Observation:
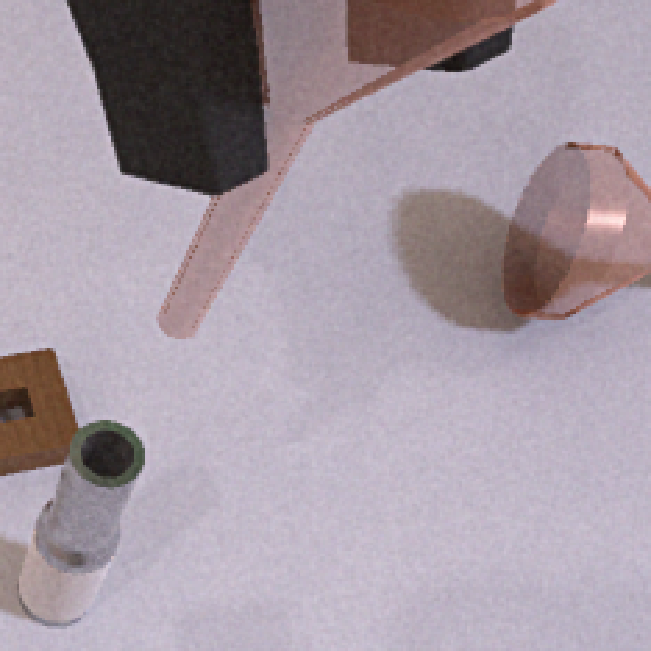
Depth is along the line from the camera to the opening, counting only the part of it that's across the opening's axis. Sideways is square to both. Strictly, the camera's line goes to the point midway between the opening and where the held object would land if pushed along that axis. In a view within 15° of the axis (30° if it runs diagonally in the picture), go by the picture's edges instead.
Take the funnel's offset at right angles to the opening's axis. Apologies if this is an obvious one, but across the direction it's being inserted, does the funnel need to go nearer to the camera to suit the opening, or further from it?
further

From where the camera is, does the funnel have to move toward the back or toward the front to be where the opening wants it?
back

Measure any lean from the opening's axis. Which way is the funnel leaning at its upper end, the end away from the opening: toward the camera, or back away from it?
Back away from it

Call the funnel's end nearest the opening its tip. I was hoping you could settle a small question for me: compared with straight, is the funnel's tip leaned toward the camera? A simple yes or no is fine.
Yes

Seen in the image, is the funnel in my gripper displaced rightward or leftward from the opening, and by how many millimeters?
Rightward, 3 mm

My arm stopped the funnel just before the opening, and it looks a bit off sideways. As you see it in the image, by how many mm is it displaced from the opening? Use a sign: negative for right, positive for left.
-3 mm

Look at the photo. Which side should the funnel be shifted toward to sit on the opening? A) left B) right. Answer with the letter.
A

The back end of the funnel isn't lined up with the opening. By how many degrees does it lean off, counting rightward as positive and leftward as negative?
+4.5°
